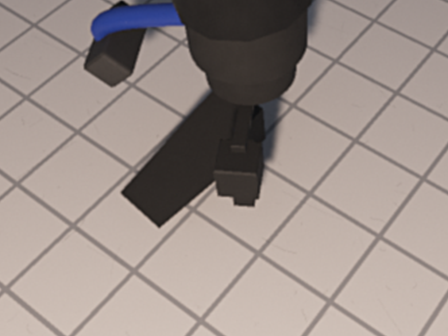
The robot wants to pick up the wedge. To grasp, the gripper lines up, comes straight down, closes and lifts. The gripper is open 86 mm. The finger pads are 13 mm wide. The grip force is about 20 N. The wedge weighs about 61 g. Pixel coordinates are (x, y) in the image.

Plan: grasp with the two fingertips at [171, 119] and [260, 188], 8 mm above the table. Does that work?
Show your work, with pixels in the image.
Way in: clear.
The fingers overlap it by 17 mm from their tips.
Width at the pads: 38 mm
Once gripped, the pads press on it head-on.
Weight: about 61 g
Center of mass: [208, 144], 0 mm horizontally from the middle of where it's gripped
The pads can hold that.
Answer: Yes.
